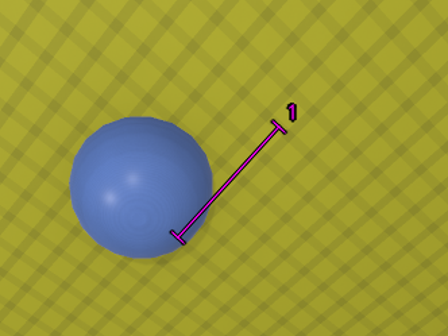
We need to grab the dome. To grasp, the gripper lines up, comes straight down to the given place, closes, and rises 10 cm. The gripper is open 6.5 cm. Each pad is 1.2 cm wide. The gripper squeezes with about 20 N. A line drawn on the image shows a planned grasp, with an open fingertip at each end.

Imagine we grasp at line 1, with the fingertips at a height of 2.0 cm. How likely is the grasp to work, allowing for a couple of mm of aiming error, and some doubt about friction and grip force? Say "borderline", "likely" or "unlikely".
unlikely
